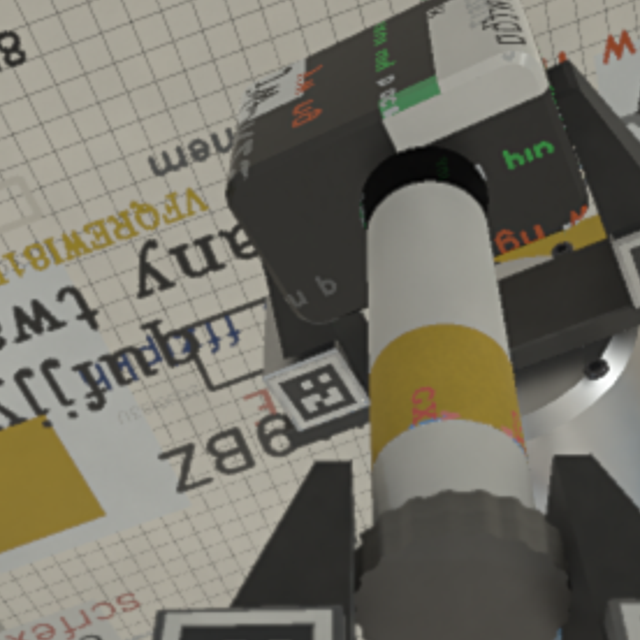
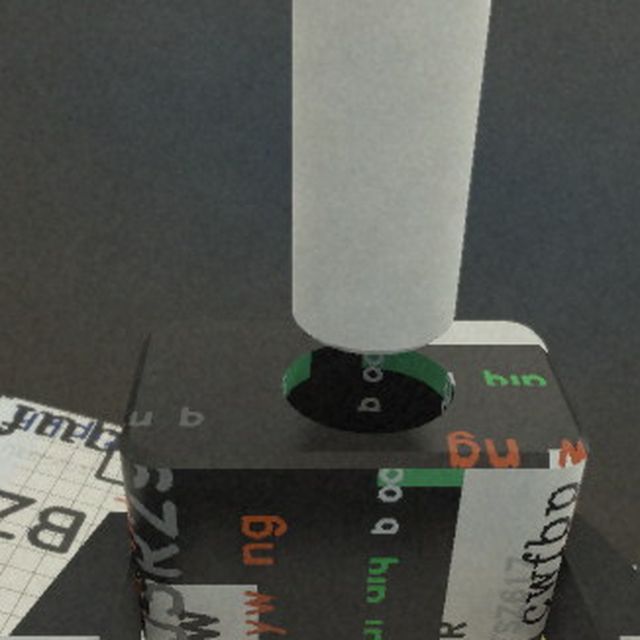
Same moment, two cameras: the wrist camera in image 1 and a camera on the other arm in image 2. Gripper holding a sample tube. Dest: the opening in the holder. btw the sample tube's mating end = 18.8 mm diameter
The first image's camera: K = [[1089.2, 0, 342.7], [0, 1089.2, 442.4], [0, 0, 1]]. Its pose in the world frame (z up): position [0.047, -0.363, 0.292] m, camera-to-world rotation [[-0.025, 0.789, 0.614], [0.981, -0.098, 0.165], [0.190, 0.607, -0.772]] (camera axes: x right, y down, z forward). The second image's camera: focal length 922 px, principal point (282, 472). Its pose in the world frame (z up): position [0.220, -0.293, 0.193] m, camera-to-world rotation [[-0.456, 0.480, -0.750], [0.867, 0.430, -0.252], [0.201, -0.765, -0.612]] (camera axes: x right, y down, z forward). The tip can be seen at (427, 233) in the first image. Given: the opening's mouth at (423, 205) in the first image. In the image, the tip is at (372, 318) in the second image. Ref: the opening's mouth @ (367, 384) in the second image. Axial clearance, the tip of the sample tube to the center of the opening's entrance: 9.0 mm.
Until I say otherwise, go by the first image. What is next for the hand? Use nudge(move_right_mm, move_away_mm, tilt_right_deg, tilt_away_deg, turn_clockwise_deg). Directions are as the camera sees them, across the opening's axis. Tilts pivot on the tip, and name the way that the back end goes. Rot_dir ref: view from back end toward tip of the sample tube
nudge(0.0, 0.3, 0, 0, 0)
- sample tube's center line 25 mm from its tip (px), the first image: (435, 327)
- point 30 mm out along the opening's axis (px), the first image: (435, 312)
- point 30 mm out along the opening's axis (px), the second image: (383, 137)
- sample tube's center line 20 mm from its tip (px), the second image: (382, 146)
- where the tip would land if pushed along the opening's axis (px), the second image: (368, 383)
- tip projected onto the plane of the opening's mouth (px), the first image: (423, 203)
